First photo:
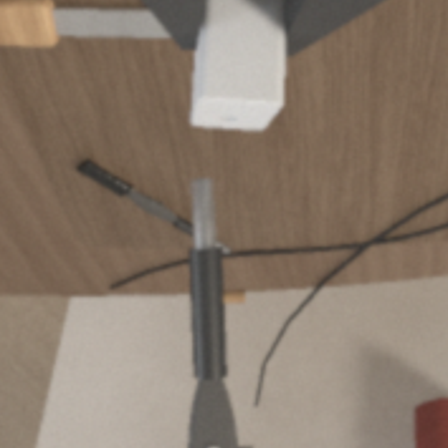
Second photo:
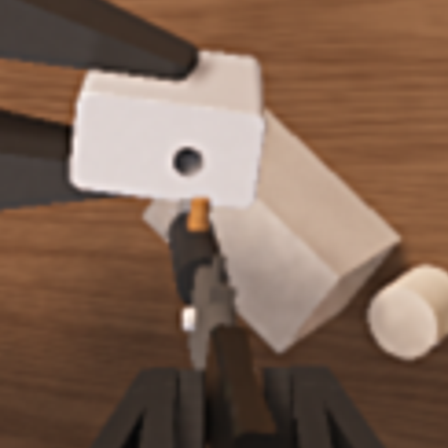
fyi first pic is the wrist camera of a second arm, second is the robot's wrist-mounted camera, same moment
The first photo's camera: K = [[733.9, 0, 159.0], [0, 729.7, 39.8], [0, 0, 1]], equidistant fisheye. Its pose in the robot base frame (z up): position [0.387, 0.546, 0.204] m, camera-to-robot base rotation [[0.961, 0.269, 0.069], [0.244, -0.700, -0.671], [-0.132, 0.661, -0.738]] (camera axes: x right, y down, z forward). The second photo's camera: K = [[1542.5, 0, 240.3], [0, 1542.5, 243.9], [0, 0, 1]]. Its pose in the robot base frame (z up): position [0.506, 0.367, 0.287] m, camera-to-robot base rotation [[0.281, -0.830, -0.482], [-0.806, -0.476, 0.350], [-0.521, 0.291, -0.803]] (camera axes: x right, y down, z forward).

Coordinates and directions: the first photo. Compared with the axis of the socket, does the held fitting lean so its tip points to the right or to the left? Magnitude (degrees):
6 degrees left

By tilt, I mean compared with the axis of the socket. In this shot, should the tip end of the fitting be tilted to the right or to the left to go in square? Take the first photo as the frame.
It should be tilted to the right.

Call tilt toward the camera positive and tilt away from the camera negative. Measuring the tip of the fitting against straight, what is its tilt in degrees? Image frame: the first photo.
+4°
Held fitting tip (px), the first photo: [202, 179]
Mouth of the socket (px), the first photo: [225, 118]
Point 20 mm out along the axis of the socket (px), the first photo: [218, 231]
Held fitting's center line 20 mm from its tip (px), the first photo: [207, 292]
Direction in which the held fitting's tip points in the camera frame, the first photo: [-0.04, -0.97, 0.22]
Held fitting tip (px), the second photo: [186, 211]
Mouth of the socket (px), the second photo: [188, 162]
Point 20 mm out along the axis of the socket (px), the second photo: [185, 209]
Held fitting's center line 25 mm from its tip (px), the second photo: [197, 260]
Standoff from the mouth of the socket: 11.0 mm
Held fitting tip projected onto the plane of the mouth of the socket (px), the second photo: [187, 185]
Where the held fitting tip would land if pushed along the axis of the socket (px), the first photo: [206, 118]
